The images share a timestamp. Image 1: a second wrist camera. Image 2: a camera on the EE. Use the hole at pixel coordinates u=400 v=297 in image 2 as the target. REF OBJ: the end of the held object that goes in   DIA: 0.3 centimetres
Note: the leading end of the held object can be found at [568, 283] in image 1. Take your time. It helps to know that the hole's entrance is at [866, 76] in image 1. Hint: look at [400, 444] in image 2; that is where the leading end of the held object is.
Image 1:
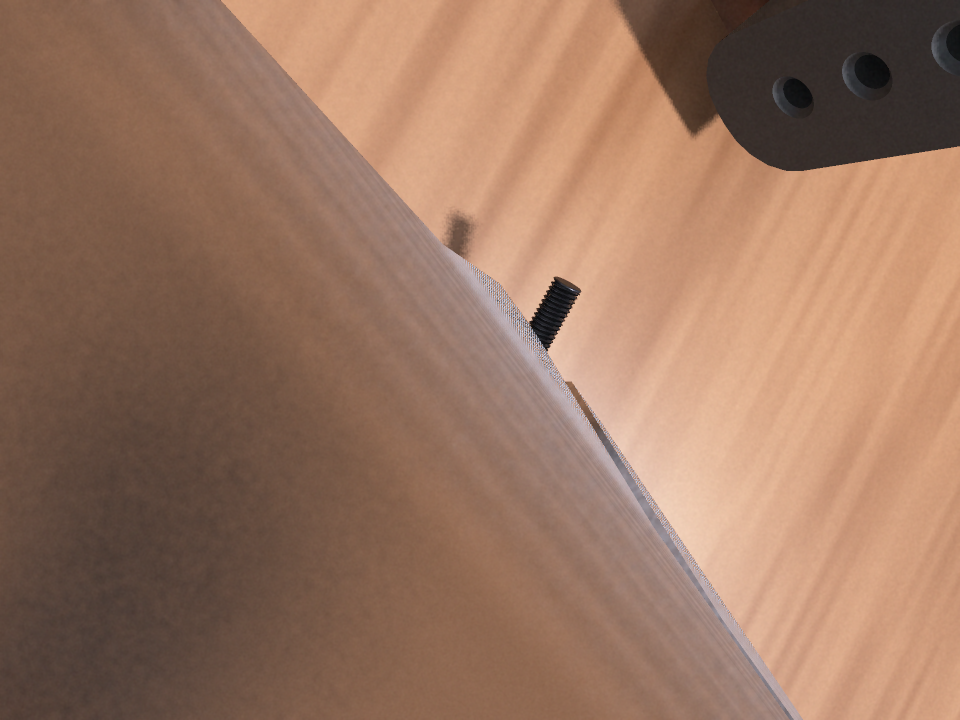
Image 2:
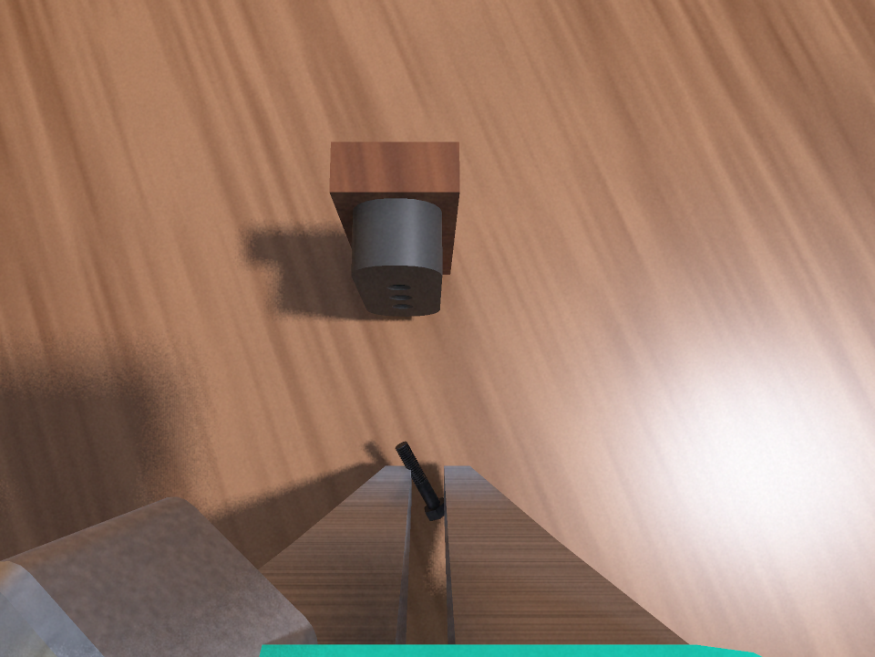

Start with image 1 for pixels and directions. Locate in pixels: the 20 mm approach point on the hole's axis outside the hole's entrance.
[709, 216]
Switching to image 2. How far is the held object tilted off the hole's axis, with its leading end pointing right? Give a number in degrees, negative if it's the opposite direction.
-28
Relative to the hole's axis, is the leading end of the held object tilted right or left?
Left
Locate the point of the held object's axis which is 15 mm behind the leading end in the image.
[433, 503]
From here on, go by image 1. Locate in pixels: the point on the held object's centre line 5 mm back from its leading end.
[542, 329]
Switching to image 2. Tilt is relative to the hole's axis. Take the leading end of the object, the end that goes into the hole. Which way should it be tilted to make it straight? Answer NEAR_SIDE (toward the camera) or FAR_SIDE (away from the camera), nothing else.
FAR_SIDE
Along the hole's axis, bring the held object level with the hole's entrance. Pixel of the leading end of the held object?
[402, 308]
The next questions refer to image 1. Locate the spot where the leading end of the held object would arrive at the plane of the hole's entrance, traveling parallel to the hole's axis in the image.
[779, 99]
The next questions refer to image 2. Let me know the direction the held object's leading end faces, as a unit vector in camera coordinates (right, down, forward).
[-0.46, -0.87, -0.16]
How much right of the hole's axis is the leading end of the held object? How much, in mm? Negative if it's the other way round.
0.3
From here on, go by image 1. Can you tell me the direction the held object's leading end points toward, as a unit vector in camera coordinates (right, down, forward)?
[0.45, -0.85, -0.29]
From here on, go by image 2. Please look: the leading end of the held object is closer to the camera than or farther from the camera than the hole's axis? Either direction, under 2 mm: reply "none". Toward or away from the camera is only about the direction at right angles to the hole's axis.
Farther
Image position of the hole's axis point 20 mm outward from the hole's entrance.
[400, 396]
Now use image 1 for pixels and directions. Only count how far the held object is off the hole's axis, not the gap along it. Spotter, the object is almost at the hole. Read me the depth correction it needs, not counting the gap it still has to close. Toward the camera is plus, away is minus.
+9.7 mm
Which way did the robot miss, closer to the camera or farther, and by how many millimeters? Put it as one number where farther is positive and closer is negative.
+9.7 mm
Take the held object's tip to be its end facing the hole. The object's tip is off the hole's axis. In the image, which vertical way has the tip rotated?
Up
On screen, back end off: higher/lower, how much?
Lower, 19°
